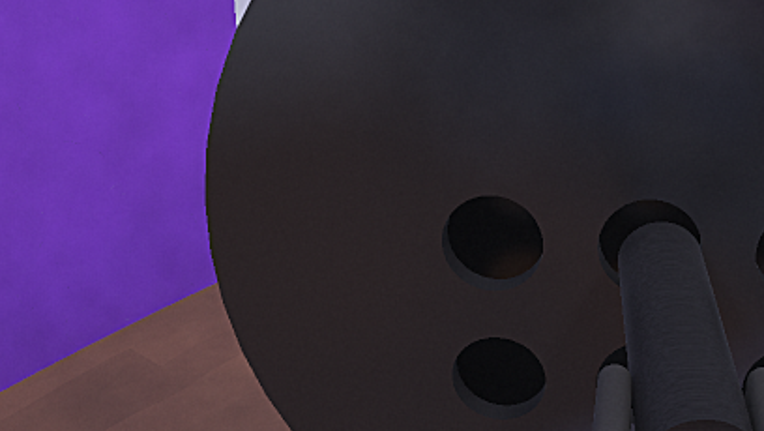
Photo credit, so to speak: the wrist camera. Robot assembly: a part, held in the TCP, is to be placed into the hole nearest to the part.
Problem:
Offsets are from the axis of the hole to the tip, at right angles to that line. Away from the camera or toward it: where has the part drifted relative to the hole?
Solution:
Away from it
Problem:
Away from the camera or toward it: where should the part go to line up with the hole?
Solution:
Toward it
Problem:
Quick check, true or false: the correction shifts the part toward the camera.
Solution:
True
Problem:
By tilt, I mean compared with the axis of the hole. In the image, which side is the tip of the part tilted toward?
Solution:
Left
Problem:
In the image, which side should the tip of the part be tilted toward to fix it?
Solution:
Right
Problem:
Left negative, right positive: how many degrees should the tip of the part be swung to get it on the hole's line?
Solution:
5°
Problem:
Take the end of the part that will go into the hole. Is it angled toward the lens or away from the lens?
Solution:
Toward the lens
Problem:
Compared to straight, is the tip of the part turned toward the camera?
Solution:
Yes
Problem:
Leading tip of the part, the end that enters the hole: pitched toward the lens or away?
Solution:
Toward the lens
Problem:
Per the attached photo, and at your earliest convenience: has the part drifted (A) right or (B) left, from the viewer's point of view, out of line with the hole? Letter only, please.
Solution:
A
